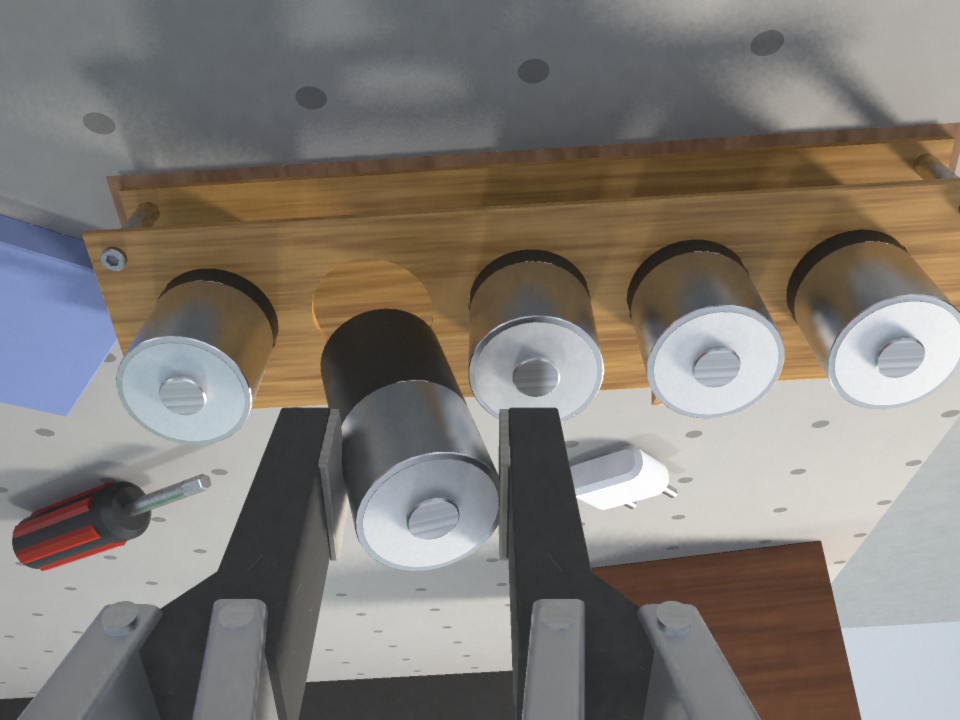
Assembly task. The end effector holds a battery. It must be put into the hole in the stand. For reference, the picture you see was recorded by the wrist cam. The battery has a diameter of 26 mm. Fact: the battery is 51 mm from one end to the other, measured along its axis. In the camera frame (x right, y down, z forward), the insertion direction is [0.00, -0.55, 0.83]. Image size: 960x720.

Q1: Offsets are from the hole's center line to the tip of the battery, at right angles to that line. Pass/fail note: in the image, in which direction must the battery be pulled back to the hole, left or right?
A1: Left
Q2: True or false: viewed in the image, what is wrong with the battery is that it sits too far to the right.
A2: True
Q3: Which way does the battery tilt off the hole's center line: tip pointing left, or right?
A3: Left
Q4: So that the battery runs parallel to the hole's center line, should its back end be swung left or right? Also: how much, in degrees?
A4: 15 degrees left
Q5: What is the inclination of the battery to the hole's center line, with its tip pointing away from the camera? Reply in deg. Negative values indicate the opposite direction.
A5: 4
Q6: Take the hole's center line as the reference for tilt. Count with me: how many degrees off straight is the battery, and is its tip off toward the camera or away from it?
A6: 4 degrees, away from the camera.
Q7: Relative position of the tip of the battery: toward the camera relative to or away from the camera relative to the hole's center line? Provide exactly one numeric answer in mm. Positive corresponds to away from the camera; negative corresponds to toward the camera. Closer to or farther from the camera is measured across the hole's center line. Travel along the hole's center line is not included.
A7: 6.2
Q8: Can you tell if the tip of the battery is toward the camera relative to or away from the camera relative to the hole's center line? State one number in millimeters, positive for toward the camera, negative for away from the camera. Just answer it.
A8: -6.2
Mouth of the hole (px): (372, 313)
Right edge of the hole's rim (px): (432, 324)
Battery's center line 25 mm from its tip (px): (403, 429)
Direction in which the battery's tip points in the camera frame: [-0.26, -0.52, 0.82]
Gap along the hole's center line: 8.8 mm
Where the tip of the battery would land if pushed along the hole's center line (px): (384, 339)
